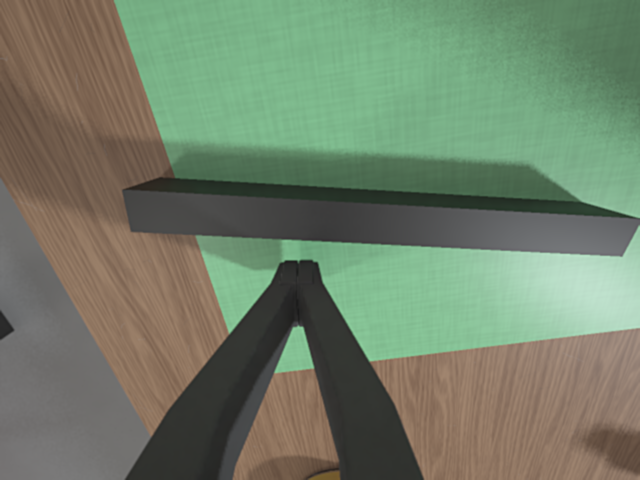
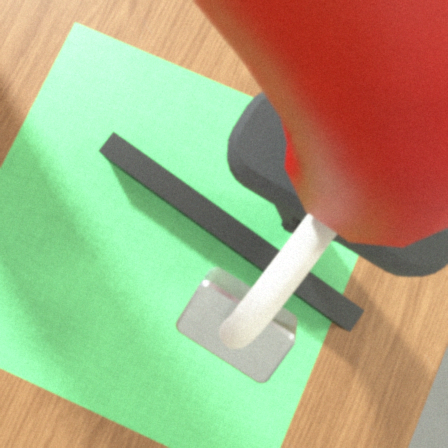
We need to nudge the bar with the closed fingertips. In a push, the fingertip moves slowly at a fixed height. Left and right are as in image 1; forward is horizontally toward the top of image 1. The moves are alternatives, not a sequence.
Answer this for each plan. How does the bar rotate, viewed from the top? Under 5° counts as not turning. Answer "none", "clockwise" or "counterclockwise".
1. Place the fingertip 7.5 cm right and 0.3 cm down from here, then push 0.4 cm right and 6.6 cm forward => counterclockwise
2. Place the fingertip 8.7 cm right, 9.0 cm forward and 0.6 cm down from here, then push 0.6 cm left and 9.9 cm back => clockwise
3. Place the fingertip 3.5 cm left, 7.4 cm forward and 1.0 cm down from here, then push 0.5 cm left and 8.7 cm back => counterclockwise
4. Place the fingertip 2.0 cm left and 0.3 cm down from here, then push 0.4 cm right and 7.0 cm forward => clockwise
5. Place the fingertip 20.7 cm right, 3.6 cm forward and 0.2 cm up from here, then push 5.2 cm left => none
